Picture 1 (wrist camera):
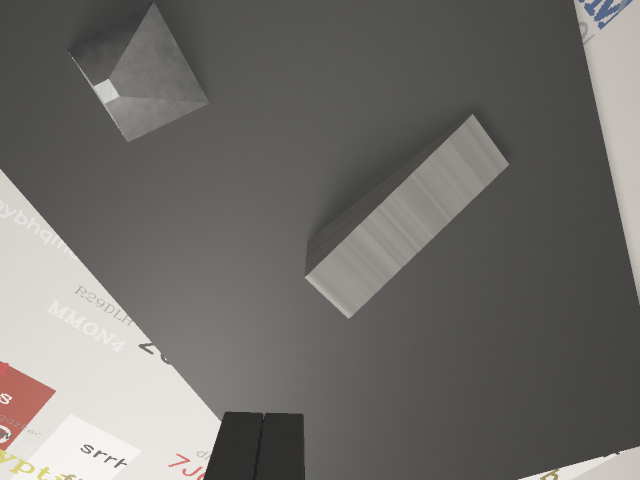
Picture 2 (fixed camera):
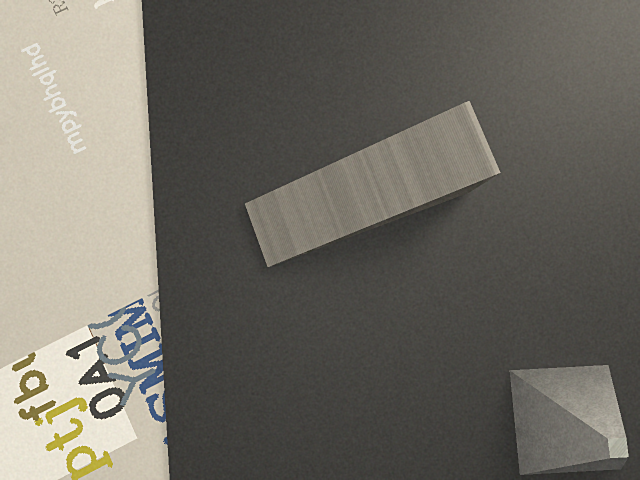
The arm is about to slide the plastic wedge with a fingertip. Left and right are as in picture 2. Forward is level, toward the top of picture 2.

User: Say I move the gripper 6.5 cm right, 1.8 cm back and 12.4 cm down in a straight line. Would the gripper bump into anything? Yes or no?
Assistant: No
